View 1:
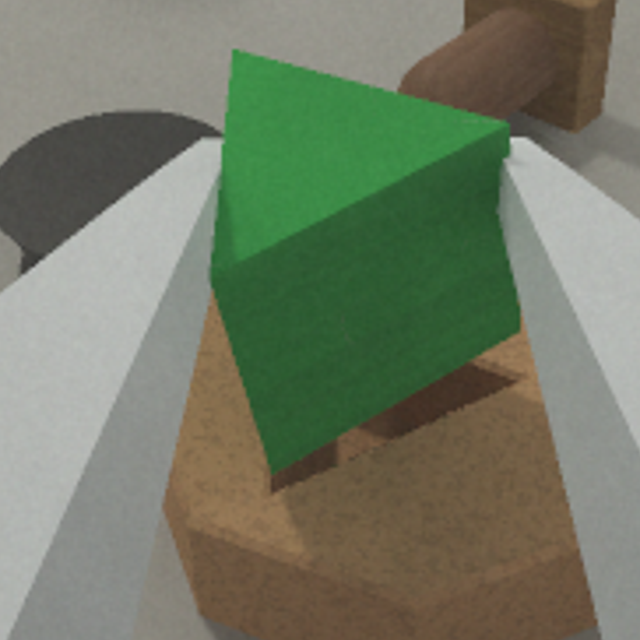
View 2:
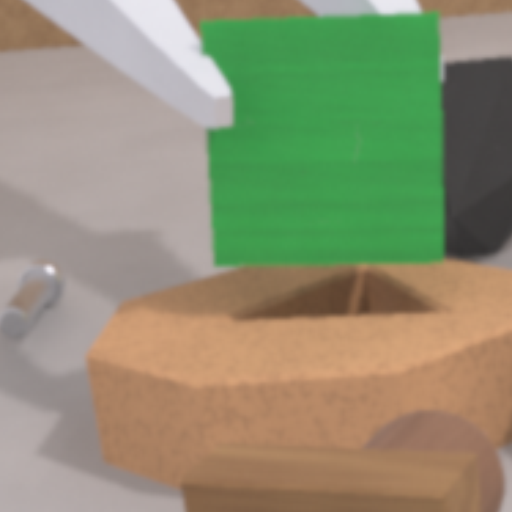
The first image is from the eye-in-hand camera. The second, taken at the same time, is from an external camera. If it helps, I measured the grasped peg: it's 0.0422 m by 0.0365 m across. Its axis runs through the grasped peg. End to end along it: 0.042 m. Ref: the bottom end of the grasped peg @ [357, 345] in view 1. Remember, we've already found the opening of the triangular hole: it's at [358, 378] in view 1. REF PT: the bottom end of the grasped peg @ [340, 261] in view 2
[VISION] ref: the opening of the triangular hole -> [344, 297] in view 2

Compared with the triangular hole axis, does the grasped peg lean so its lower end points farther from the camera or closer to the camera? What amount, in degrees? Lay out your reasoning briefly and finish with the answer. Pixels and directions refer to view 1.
Lower end at [357, 345]
30 mm back along its center line: [329, 207]
If it were straight, that would be at [356, 184]
The difference has a component of 19.4 px closer to the camera
At about 4.49 px/mm, that's 19.4 / 4.49 = 4.3 mm
Its top leans asin(4.3 / 30) = 8° that way, so its lower end points farther from the camera
Answer: 8° farther

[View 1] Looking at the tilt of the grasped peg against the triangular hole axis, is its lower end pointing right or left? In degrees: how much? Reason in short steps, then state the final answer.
Lower end at [357, 345]
30 mm back along its center line: [329, 207]
If it were straight, that would be at [356, 184]
The difference has a component of 26.6 px left
At about 7.44 px/mm, that's 26.6 / 7.44 = 3.6 mm
Its top leans asin(3.6 / 30) = 7° that way, so its lower end points right
Answer: 7° right
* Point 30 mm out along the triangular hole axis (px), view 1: [356, 224]
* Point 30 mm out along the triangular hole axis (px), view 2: [327, 133]
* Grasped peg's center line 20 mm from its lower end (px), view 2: [336, 149]
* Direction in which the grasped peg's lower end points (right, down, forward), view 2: [0.02, 0.97, 0.26]
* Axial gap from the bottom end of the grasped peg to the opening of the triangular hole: 6.9 mm
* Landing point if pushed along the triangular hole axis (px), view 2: [344, 297]
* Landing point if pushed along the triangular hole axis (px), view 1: [358, 377]

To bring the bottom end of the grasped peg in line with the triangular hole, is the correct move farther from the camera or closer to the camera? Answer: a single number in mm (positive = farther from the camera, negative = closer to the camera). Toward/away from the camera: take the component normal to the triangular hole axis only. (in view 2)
0.0
